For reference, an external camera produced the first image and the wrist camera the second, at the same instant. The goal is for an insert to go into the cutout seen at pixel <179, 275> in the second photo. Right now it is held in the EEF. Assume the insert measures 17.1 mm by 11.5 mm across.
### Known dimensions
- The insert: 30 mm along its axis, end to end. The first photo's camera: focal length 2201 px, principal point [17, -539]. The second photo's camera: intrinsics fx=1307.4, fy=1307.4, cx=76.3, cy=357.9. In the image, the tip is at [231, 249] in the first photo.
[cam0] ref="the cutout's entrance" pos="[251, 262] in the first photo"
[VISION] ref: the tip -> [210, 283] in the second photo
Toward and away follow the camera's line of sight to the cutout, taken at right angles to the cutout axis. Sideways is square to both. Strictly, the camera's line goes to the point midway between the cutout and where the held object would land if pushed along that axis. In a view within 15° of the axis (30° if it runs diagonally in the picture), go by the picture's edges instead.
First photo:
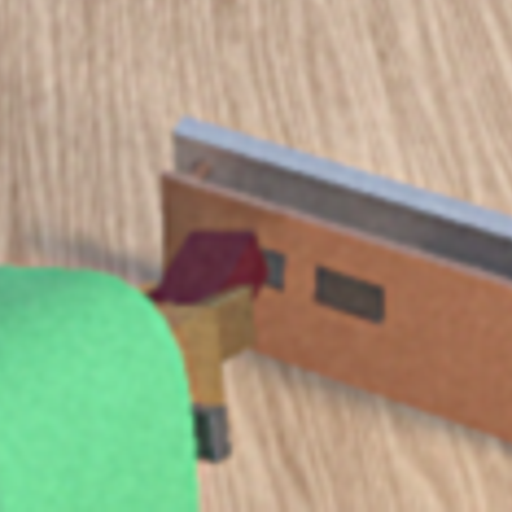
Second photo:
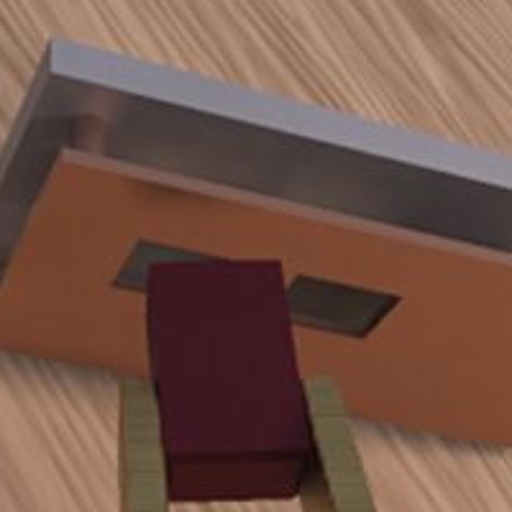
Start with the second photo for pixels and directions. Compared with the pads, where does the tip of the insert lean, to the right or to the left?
Left
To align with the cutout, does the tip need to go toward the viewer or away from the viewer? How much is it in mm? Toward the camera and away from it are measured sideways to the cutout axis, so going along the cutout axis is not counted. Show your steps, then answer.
The second photo: tip at [210, 283], cutout at [179, 275]
The first photo: tip at [231, 249], cutout at [251, 262]
Let g be the gap along the axis, d the offset away from the second photo's camera, and s the offset to the right in the second photo
s ≈ 4.2 mm
In the second photo it looks 1.3 mm out along the axis: 0.8 g + 0.6 d - 0.01 s = 1.3
In the first photo it looks -5.4 mm across the axis (right is positive): 0.75 d + 0.66 s = -5.4
Solving: g = 9.8 mm, d = -10.9 mm
Answer: 10.9 mm away
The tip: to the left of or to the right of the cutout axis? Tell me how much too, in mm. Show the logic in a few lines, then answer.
Tip at [210, 283], cutout at [179, 275]
Gap along the axis ≈ 9.9 mm
Pushed straight in, it lands at [206, 225]
Its miss has a component of 29.7 px to the right
Scale that way ≈ 7.15 px/mm
Offset = 29.7 / 7.15 = 4.2 mm
Answer: 4.2 mm right
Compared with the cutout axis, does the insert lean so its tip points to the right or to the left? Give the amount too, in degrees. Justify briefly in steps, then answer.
Tip at [210, 283]
30 mm back along its center line: [233, 481]
If it were straight, that would be at [224, 483]
The difference has a component of 8.9 px to the right
At about 8.4 px/mm, that's 8.9 / 8.4 = 1.1 mm
Its tail end leans asin(1.1 / 30) = 2° that way, so its tip points to the left
Answer: 2 degrees left
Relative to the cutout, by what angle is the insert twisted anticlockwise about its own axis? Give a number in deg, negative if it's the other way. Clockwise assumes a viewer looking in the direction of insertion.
+19
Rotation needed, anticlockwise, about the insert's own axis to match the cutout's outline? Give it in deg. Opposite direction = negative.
-19
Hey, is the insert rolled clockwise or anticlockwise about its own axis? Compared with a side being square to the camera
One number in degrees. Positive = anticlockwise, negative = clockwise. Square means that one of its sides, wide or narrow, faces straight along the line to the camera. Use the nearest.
-9
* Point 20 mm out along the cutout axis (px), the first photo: [218, 317]
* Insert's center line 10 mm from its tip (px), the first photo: [215, 276]
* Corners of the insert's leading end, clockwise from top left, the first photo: [197, 231], [254, 231], [266, 267], [209, 266]
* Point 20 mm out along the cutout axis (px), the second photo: [186, 392]
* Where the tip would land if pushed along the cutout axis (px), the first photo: [248, 222]
